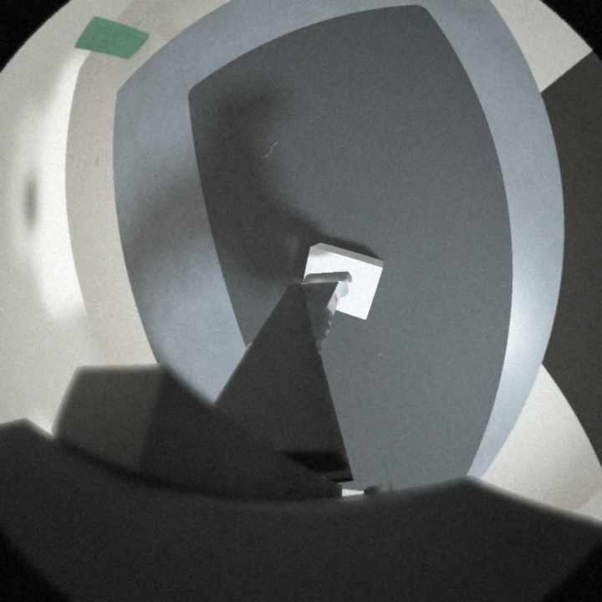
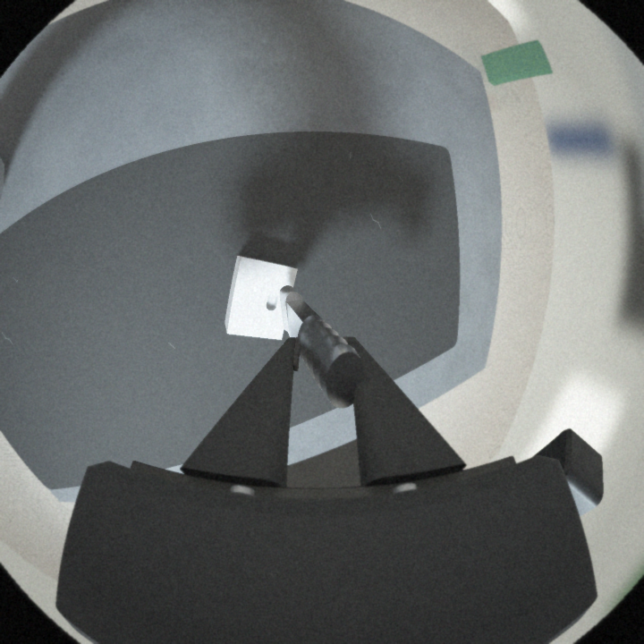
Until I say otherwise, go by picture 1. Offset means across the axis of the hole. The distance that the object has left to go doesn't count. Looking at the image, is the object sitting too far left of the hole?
Yes
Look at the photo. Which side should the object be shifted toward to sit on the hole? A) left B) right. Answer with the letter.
B
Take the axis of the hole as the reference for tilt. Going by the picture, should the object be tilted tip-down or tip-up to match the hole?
tip-down
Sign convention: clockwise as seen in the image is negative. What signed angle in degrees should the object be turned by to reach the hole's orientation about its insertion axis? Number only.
-20
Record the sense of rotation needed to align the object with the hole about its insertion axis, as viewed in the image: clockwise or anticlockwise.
clockwise
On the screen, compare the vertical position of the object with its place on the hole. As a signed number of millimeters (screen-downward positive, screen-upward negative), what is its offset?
-3.4 mm
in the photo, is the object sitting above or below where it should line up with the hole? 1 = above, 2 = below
1
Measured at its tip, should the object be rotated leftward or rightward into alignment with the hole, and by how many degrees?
Rightward, 3°
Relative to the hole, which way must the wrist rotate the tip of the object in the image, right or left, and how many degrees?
Right, 3 degrees
